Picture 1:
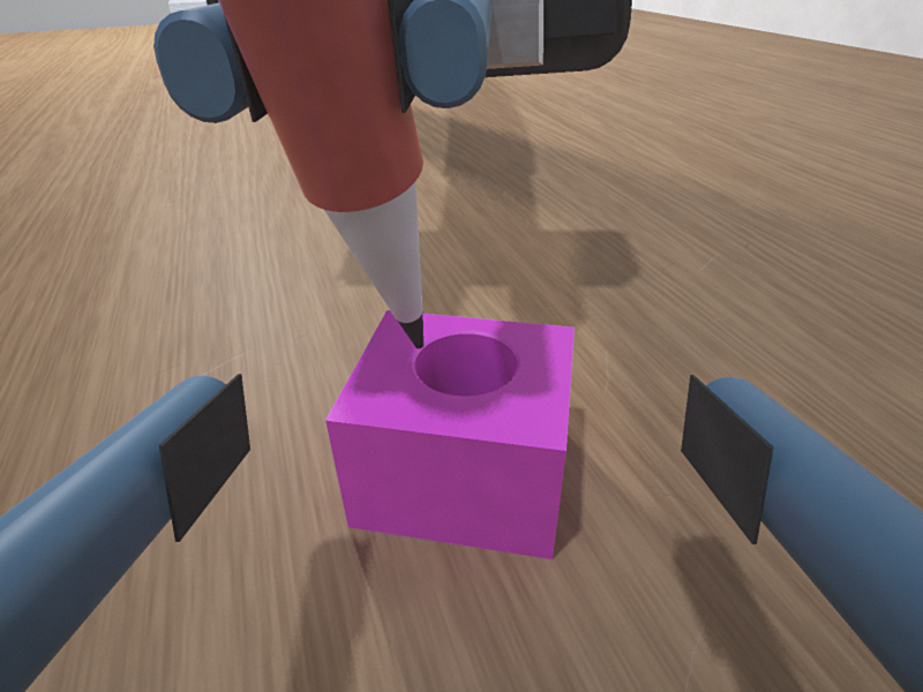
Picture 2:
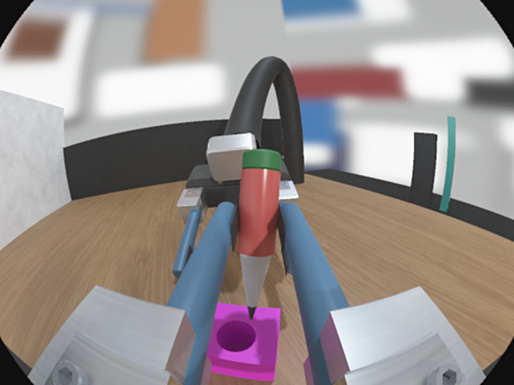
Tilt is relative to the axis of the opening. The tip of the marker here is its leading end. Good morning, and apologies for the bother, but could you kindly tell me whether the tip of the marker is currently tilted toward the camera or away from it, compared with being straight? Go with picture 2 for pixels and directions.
Toward
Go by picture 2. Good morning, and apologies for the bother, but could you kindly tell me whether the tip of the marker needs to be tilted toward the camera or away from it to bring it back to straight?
Away
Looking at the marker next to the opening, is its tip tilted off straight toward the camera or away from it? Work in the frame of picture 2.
Its tip is tilted off toward the camera.
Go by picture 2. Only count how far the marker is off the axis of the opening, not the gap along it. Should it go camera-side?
Yes.
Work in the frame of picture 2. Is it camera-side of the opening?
No.
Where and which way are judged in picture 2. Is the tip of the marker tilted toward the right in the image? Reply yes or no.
no
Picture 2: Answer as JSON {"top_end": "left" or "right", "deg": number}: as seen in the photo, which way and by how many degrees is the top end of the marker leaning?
{"top_end": "right", "deg": 10.0}
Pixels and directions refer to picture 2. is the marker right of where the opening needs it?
yes
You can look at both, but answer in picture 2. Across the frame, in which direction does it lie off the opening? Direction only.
right
